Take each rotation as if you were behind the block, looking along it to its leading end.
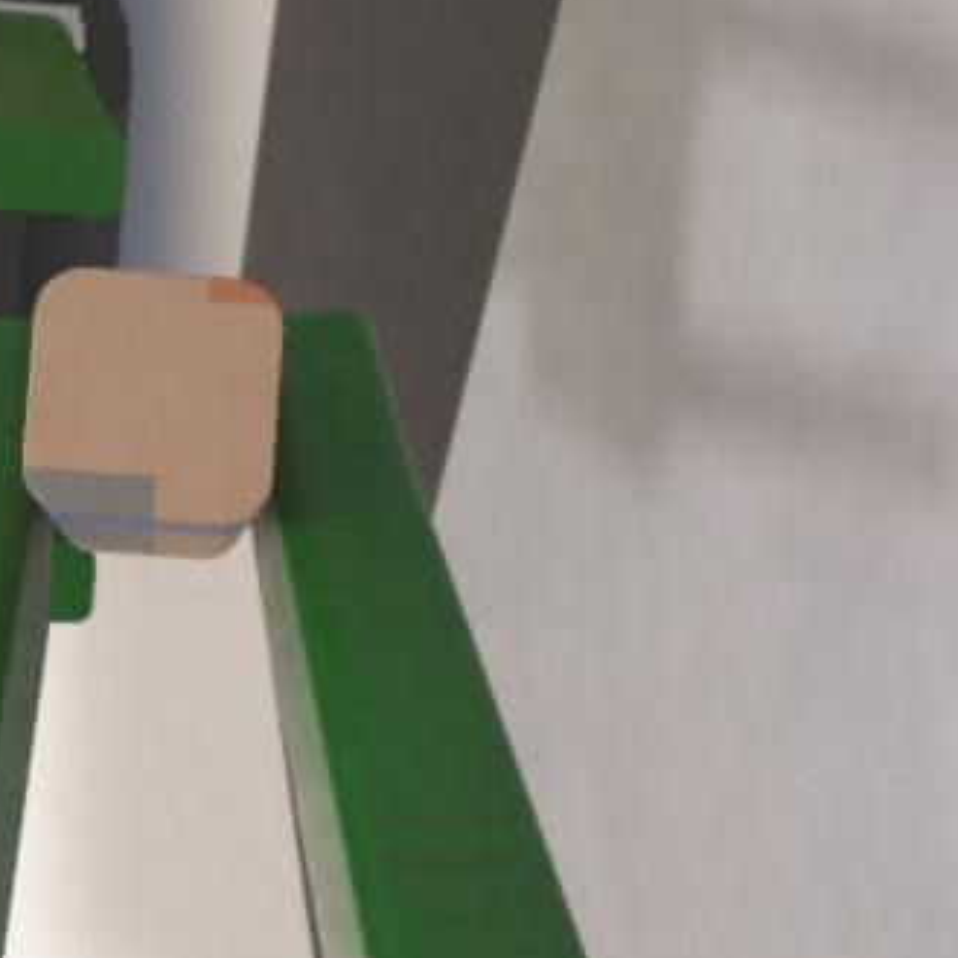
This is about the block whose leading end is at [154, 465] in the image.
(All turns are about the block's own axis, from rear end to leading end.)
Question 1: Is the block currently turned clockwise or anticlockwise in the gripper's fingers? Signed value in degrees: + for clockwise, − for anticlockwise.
+5
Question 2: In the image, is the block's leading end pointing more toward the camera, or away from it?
Away
